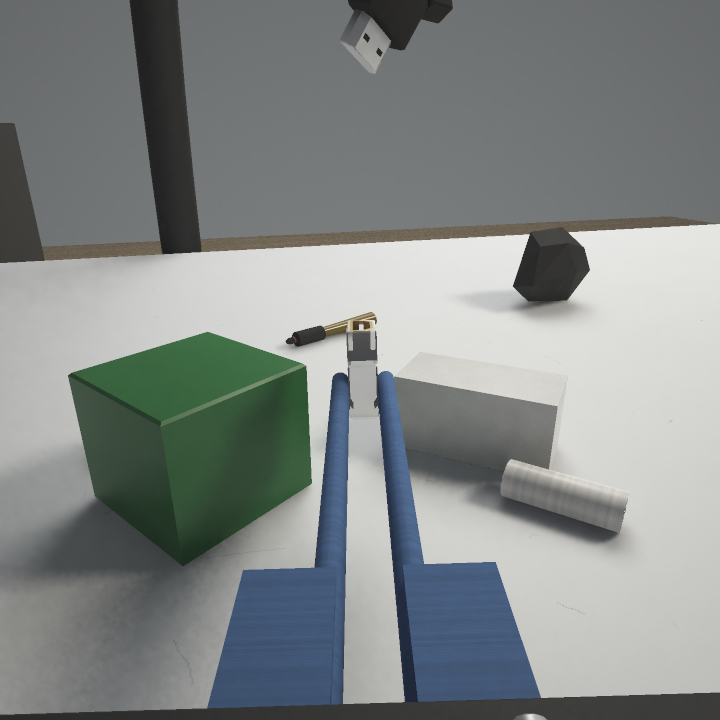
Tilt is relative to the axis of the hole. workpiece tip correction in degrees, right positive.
31.5
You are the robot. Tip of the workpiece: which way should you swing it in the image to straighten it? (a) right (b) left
a
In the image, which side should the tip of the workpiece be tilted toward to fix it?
Right
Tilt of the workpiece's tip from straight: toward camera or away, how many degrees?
Toward, 3.5°
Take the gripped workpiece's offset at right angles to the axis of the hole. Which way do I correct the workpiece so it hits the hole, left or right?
left
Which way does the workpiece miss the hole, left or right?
right
